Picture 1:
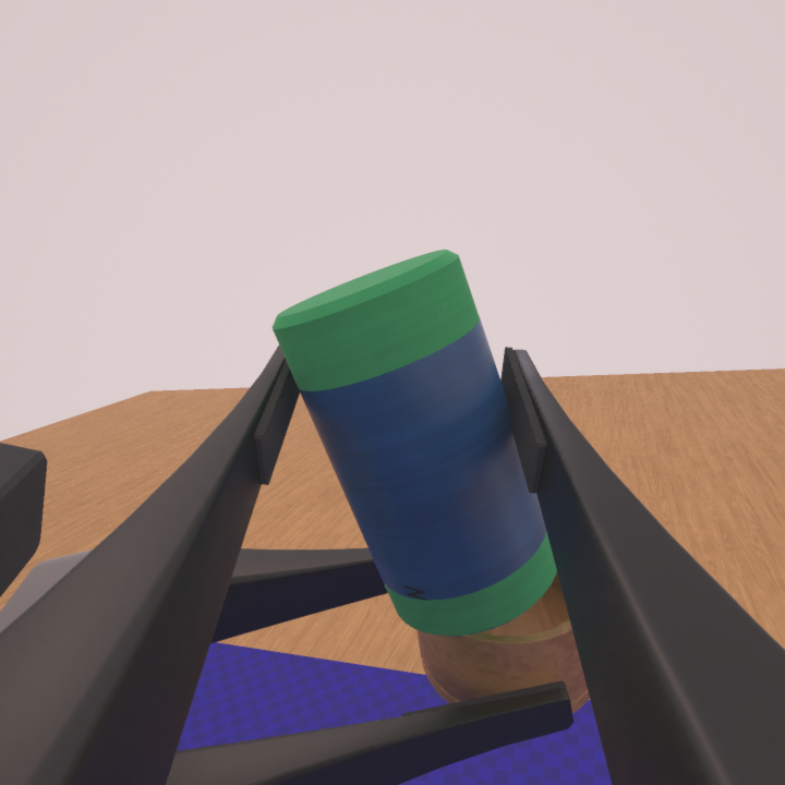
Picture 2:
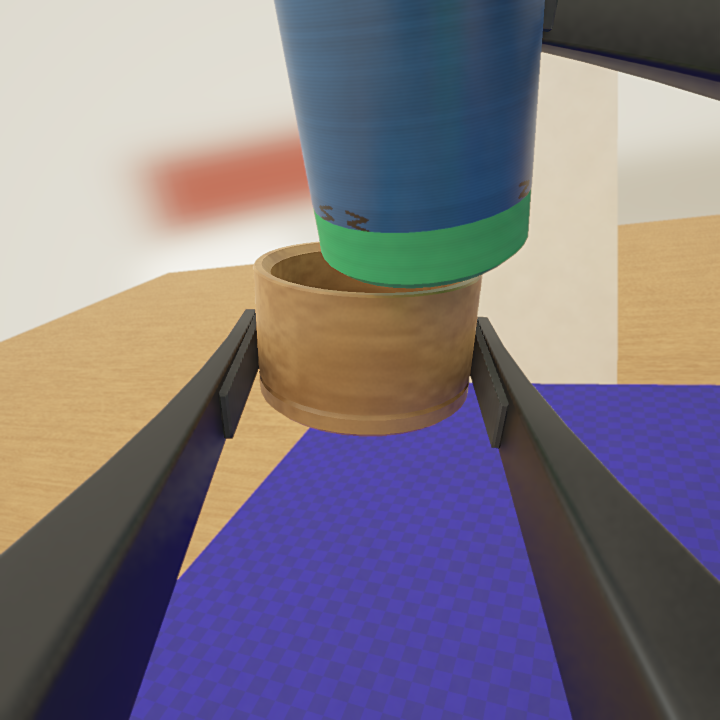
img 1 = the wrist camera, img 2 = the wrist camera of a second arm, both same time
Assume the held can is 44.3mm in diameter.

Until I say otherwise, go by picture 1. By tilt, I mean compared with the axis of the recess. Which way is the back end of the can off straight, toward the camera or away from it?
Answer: Away from the camera, by 6.7°.
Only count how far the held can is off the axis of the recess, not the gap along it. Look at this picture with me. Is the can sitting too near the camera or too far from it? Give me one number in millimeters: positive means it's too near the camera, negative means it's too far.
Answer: +13.1 mm
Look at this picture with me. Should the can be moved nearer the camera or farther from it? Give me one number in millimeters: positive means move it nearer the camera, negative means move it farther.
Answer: -13.1 mm
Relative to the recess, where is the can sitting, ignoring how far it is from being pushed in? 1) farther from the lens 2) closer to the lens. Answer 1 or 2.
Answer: 2
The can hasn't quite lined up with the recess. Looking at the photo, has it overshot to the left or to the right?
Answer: It has overshot to the left.
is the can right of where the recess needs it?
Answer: no
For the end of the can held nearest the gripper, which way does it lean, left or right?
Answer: left
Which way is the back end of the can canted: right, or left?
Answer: It's canted left.
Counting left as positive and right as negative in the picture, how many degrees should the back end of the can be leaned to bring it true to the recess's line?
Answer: -14.2°
